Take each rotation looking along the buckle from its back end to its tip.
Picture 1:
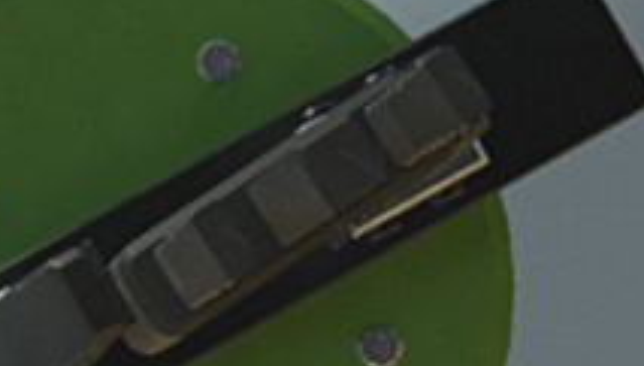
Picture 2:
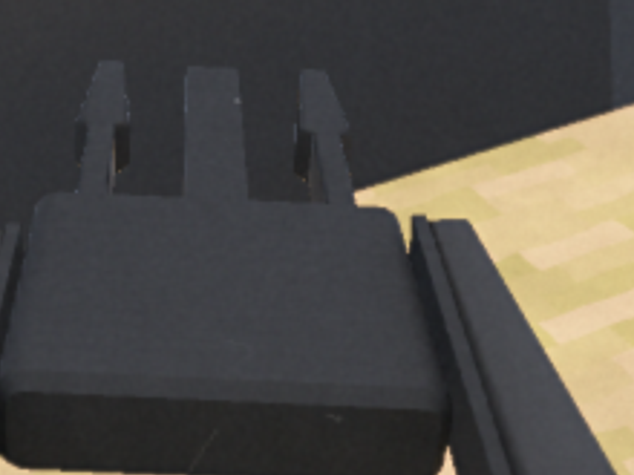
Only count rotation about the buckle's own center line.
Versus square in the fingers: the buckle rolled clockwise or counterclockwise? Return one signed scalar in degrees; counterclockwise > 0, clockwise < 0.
-4.6
